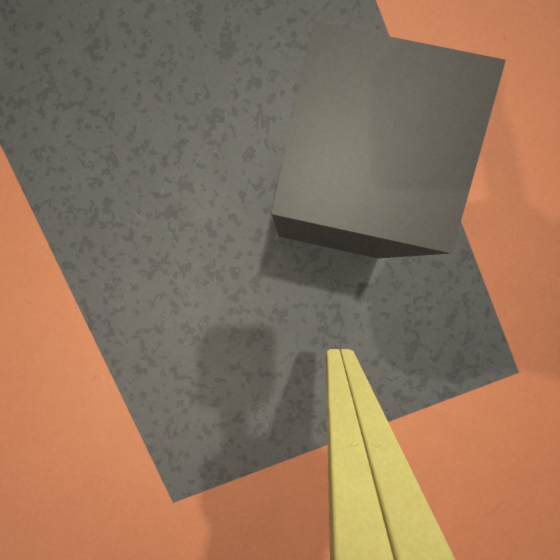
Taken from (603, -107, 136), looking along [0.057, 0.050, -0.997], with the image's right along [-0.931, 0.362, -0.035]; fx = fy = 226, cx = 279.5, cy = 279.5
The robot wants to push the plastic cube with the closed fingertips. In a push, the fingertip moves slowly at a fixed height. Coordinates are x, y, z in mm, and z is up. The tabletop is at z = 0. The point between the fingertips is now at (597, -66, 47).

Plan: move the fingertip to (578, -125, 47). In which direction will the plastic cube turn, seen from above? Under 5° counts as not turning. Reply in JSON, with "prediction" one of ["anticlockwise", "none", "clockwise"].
{"prediction": "clockwise"}

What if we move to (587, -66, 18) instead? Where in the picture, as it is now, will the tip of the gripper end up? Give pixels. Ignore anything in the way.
(344, 325)

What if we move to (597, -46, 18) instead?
(340, 367)

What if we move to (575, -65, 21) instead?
(370, 320)

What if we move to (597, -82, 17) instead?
(316, 304)

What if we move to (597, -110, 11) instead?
(296, 254)

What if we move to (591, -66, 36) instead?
(346, 339)
